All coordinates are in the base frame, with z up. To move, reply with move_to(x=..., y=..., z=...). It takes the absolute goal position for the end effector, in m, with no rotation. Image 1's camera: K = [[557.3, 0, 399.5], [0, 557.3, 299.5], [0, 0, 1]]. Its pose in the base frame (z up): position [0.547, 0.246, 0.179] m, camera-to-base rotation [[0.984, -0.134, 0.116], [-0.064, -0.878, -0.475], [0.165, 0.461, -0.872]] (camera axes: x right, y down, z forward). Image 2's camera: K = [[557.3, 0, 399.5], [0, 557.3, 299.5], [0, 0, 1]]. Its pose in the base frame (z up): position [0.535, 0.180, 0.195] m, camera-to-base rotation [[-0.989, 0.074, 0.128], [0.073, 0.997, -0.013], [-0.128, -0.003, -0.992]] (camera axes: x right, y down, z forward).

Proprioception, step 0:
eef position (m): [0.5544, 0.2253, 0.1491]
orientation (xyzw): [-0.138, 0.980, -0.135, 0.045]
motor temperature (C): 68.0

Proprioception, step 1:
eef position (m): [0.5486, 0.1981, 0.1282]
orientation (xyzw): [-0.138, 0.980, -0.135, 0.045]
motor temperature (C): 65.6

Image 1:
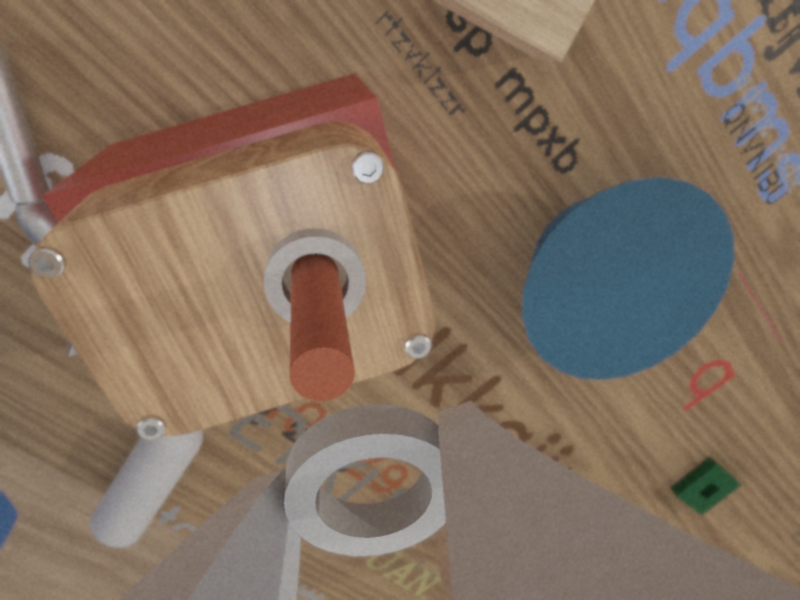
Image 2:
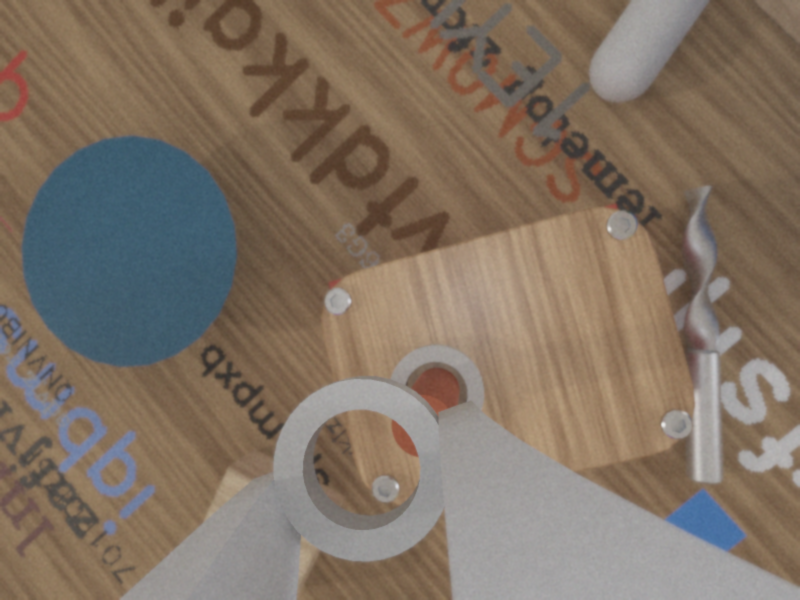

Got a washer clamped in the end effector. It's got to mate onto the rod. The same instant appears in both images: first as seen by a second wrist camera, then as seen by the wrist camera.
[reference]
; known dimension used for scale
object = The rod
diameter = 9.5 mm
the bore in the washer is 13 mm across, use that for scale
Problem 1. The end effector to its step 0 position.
move_to(x=0.5544, y=0.2253, z=0.1491)
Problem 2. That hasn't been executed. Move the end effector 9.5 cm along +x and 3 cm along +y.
move_to(x=0.6436, y=0.2281, z=0.1282)
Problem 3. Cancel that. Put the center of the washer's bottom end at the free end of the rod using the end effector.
move_to(x=0.5438, y=0.1987, z=0.1091)
